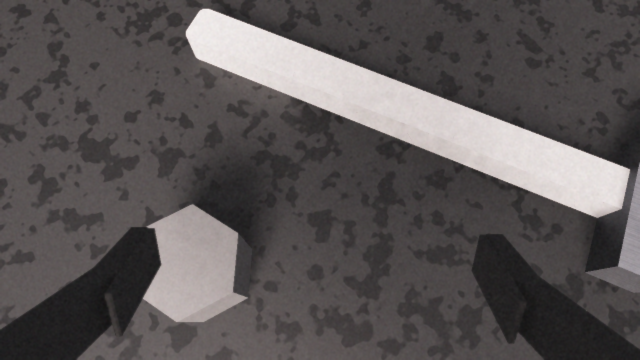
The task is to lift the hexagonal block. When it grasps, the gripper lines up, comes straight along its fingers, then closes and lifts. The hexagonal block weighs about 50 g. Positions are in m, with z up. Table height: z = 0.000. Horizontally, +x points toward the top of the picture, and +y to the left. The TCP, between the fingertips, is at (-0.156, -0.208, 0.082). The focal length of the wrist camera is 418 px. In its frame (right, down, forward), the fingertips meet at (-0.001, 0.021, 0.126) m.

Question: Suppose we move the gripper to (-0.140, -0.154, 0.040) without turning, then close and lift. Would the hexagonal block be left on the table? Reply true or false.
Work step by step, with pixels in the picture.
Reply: Open fingertips: (65, 223) and (299, 228)
Their height above the table: 0.040 m
Way in: clear.
The fingers overlap it by 0.006 m from their tips.
Width at the pads: 0.039 m
Once gripped, the pads press on it head-on.
Weight: about 50 g
Center of mass: (198, 266)
The pads can hold that.
Answer: false

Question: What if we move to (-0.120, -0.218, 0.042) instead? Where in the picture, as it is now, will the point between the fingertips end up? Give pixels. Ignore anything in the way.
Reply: (339, 180)

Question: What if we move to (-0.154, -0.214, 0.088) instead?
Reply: (337, 238)

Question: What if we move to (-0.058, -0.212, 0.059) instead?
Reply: (325, 28)
